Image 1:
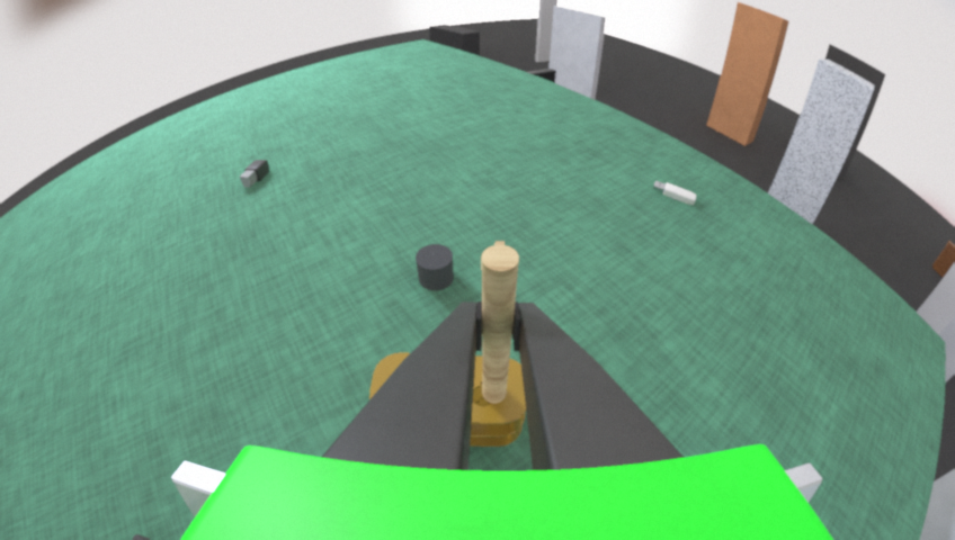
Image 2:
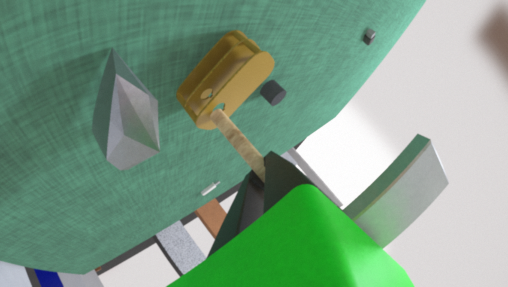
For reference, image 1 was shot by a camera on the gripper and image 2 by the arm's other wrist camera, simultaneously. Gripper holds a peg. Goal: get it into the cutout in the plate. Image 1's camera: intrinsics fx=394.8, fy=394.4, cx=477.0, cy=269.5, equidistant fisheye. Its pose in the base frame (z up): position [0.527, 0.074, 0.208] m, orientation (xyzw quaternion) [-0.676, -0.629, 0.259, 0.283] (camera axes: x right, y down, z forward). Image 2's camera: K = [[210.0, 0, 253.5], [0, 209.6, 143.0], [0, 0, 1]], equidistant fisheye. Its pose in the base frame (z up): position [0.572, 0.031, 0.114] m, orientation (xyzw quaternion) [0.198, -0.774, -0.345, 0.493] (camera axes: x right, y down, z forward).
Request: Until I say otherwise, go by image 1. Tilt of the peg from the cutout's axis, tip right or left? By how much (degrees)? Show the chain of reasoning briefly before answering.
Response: Tip at x=494, y=392
50 mm back along its center line: x=497, y=335
If it were straight, that would be at x=499, y=333
The difference has a component of 2.5 px left
At about 2.59 px/mm, that's 2.5 / 2.59 = 1.0 mm
Its tail end leans asin(1.0 / 50) = 1° that way, so its tip points right
=> 1 degree right
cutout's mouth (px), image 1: x=483, y=395
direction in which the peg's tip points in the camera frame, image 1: [0.01, 0.69, 0.72]
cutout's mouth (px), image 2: x=218, y=108
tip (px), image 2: x=215, y=114
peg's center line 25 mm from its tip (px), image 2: x=234, y=136
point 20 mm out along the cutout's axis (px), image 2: x=234, y=126
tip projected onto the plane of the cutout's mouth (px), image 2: x=215, y=113
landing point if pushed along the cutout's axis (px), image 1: x=494, y=393
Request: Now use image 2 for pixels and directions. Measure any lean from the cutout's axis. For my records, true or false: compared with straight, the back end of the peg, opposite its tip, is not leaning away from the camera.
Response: True
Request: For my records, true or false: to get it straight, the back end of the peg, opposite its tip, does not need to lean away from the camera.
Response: False
